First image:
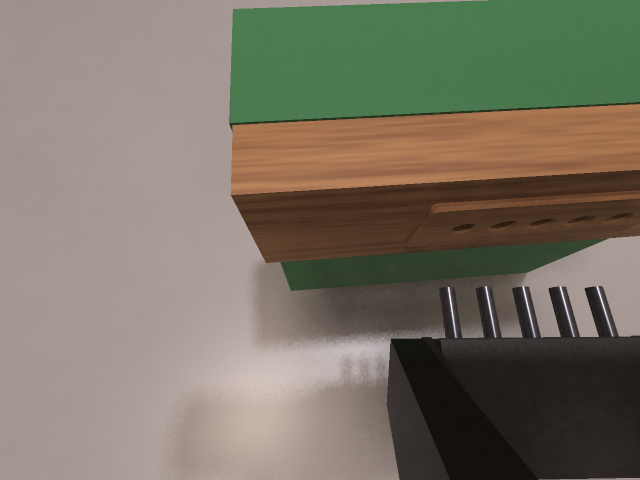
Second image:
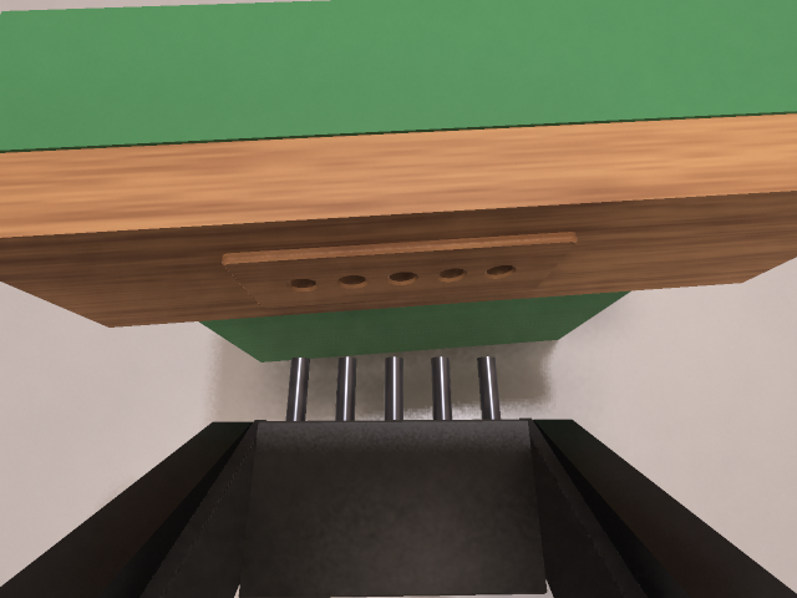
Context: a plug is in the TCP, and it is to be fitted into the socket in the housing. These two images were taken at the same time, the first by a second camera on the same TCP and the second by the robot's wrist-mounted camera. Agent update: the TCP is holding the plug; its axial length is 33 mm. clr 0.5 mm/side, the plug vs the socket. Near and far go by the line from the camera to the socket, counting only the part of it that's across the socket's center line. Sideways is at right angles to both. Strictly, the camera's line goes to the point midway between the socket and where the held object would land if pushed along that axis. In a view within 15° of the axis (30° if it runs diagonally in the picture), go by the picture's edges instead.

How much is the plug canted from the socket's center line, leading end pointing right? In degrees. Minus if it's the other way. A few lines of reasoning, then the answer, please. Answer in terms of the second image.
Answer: Leading end at (393, 358)
30 mm back along its center line: (394, 563)
If it were straight, that would be at (409, 563)
The difference has a component of 15.2 px left
At about 6.89 px/mm, that's 15.2 / 6.89 = 2.2 mm
Its back end leans asin(2.2 / 30) = 4° that way, so its leading end points right
Answer: 4
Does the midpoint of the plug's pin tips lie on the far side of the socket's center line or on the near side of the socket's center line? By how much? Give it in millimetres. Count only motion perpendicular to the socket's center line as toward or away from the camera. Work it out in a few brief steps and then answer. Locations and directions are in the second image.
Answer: The second image: leading end at (393, 358), socket at (402, 278)
The first image: leading end at (520, 287), socket at (541, 223)
Let g be the gap along the axis, d the offset away from the second image's camera, and s the offset to the right in the second image
s ≈ -2.5 mm
In the second image it looks 13.6 mm out along the axis: 0.91 g + 0.41 d + 0.01 s = 13.6
In the first image it looks -7.4 mm across the axis (right is positive): -0.61 d + 0.79 s = -7.4
Solving: g = 11.0 mm, d = 8.9 mm
Answer: Far side, 8.9 mm
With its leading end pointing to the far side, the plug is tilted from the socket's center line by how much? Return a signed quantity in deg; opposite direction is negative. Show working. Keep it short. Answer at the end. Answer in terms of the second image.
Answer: If it were straight, the plug would be seen about 78° from end-on
It's seen about 79° from end-on
Its back end leans 79 - 78 = 1° to the far side, so its leading end points to the near side
Answer: -1
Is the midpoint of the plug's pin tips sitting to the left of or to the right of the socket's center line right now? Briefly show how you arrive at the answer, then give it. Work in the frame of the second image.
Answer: Leading end at (393, 358), socket at (402, 278)
Gap along the axis ≈ 11.0 mm
Pushed straight in, it lands at (389, 299)
Its miss has a component of 14.7 px left
Scale that way ≈ 5.81 px/mm
Offset = 14.7 / 5.81 = 2.5 mm
Answer: Left
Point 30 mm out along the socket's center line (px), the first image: (601, 387)
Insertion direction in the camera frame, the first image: [-0.08, -0.93, 0.36]
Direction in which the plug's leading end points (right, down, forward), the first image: [-0.01, -0.94, 0.35]
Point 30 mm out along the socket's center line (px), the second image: (420, 483)
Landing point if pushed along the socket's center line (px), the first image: (505, 240)
